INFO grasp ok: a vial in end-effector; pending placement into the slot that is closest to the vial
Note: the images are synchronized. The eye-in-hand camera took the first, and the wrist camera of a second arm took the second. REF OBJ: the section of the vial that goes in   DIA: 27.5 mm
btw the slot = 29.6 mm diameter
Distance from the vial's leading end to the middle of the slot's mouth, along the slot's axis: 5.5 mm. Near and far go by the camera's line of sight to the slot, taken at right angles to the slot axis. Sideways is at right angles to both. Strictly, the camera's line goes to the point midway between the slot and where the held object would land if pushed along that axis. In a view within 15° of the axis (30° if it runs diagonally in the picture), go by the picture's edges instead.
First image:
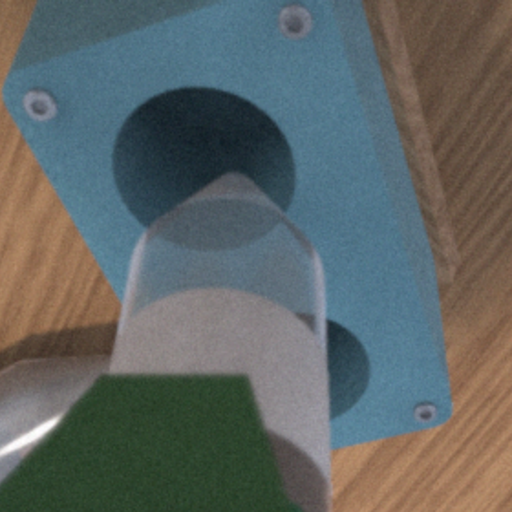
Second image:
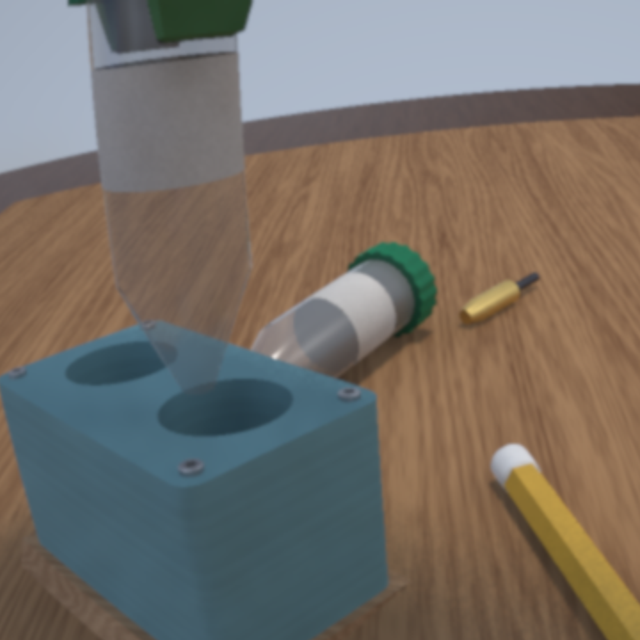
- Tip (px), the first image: [235, 192]
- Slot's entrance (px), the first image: [204, 174]
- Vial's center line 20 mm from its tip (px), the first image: [229, 266]
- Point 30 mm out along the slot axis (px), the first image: [189, 290]
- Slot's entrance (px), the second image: [224, 405]
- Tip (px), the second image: [198, 387]
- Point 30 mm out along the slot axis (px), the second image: [208, 268]
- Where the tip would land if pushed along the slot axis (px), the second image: [202, 411]
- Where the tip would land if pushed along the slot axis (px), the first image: [236, 173]
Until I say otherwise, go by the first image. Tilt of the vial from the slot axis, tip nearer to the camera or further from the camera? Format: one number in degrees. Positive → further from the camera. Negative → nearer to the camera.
2.0
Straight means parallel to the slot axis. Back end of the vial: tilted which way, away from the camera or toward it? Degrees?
Toward the camera, 2.0°
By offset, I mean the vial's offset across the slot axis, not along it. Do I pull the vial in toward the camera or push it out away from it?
Push it out away from the camera, 1.1 mm.
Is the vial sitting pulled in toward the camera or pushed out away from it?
Pulled in toward the camera, 1.1 mm.
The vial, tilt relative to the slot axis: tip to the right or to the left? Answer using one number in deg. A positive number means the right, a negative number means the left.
-0.4
